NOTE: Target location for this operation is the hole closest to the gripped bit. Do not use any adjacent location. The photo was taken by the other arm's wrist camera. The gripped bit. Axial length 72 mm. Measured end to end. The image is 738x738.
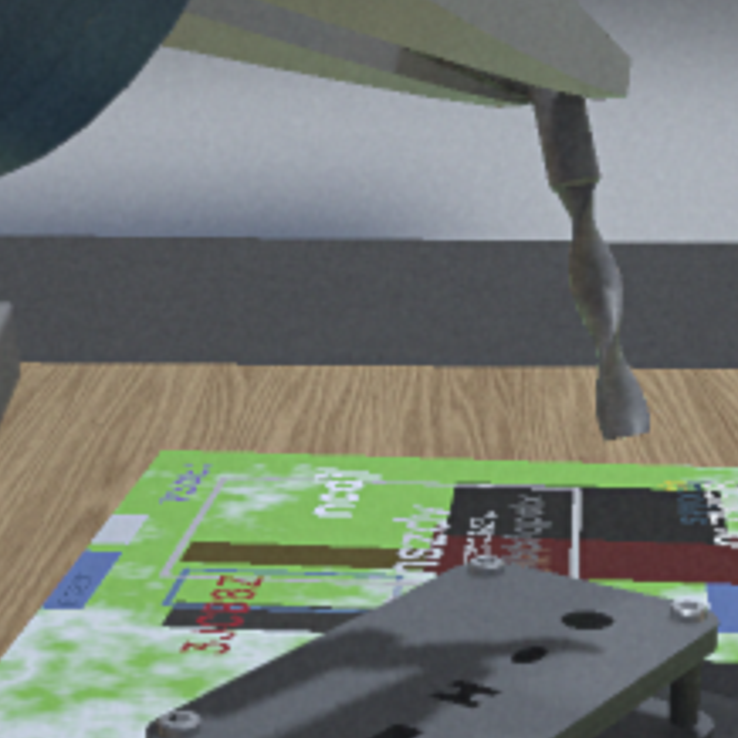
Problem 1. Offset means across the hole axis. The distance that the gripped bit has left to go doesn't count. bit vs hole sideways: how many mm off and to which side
5.3 mm, right
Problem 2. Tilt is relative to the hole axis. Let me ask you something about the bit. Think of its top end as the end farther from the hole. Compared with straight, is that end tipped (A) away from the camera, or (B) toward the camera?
A
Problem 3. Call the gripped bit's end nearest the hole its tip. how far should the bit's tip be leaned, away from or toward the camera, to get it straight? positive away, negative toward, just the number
+16.5°
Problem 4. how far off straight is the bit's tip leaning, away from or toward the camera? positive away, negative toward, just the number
-16.5°
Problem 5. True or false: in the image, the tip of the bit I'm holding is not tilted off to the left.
True
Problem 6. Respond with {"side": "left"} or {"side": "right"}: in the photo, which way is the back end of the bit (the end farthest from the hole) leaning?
{"side": "left"}
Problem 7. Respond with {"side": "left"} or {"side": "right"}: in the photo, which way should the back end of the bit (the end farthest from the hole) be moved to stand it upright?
{"side": "right"}
